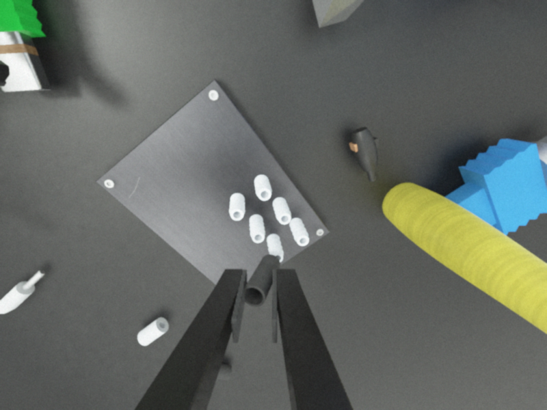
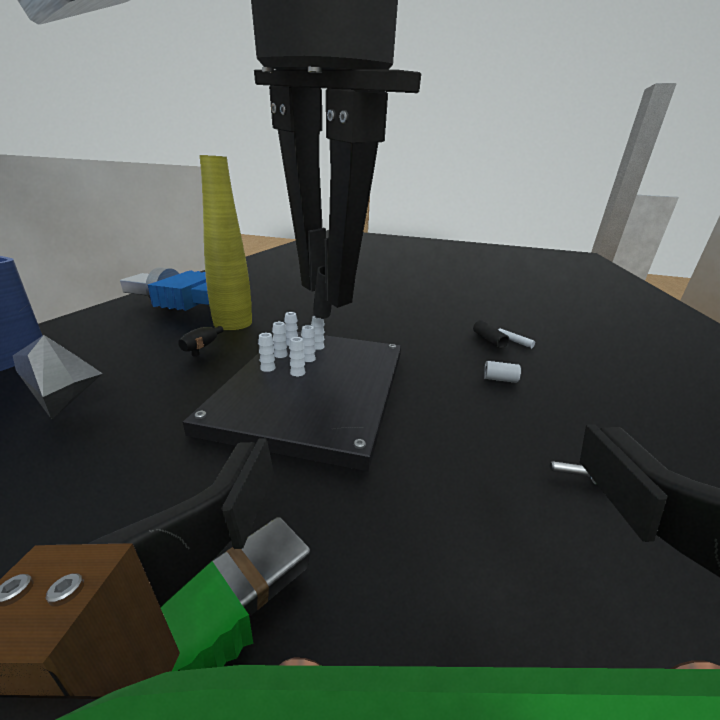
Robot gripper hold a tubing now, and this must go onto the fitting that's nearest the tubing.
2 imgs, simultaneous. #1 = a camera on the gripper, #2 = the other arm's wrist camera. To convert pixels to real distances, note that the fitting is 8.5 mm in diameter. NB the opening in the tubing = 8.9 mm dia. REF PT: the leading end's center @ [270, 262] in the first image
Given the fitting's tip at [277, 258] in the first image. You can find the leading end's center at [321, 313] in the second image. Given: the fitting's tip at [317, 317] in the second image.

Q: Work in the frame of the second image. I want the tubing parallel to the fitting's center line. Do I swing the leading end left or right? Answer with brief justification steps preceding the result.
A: Leading end at [321, 313]
20 mm back along its center line: [325, 287]
If it were straight, that would be at [321, 281]
The difference has a component of 3.4 px right
At about 1.71 px/mm, that's 3.4 / 1.71 = 2.0 mm
Its rear end leans asin(2.0 / 20) = 6° that way, so its leading end points left
=> right

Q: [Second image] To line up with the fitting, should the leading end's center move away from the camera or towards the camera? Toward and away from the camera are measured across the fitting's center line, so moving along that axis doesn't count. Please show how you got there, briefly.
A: The second image: leading end at [321, 313], fitting at [317, 317]
The first image: leading end at [270, 262], fitting at [277, 258]
Let g be the gap along the axis, d the offset away from the second image's camera, and s the offset to the right in the second image
s ≈ 2.4 mm
In the second image it looks 2.5 mm out along the axis: 0.94 g + 0.35 d = 2.5
In the first image it looks -4.2 mm across the axis (right is positive): 0.69 d - 0.72 s = -4.2
Solving: g = 4.0 mm, d = -3.6 mm
=> away

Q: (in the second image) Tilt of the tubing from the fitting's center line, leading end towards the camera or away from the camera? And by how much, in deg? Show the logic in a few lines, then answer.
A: If it were straight, the tubing would be seen about 70° from end-on
It's seen about 49° from end-on
Its rear end leans 70 - 49 = 21° towards the camera, so its leading end points away from the camera
=> 21° away
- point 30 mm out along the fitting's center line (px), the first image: [285, 295]
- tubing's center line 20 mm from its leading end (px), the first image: [260, 282]
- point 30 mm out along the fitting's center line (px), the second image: [317, 269]
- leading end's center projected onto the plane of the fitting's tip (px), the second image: [321, 319]
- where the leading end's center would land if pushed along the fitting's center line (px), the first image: [270, 258]
